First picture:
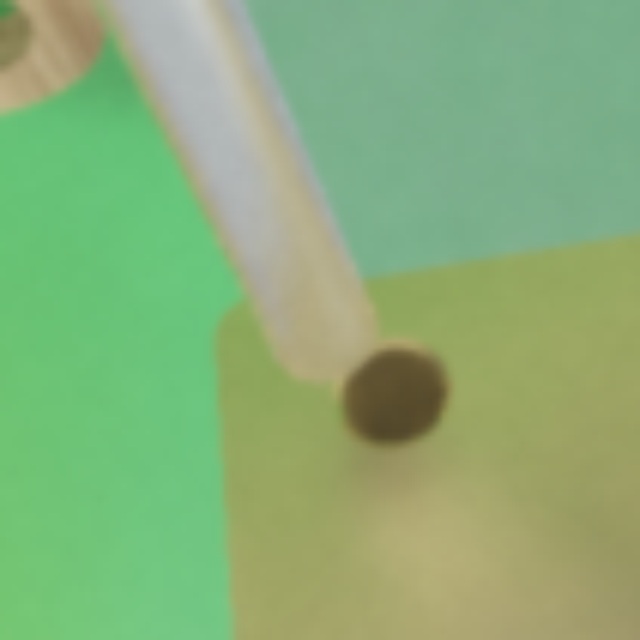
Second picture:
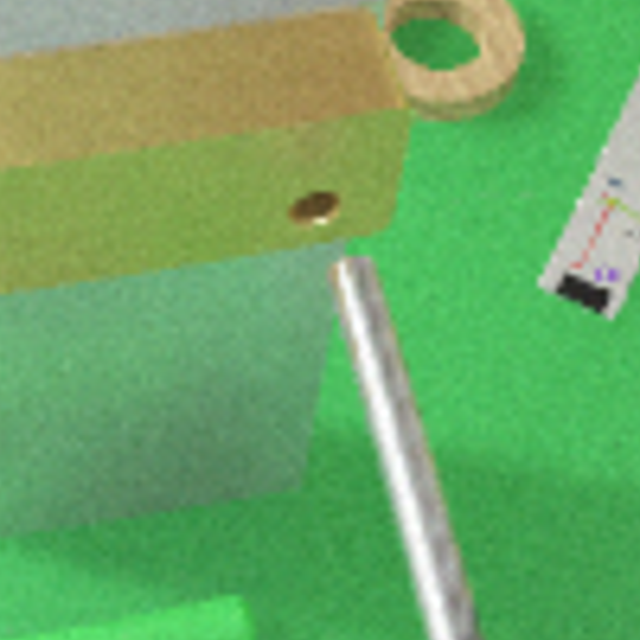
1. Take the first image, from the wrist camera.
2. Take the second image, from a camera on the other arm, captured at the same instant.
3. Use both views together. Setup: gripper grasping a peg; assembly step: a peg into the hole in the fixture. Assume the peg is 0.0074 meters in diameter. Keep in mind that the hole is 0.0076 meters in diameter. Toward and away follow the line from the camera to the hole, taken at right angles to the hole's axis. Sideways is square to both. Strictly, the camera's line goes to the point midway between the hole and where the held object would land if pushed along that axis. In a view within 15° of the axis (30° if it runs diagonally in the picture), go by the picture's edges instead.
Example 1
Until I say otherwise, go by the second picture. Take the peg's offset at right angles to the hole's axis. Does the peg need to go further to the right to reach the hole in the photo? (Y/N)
N

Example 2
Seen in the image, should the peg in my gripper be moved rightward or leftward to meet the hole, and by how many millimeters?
Leftward, 2.5 mm
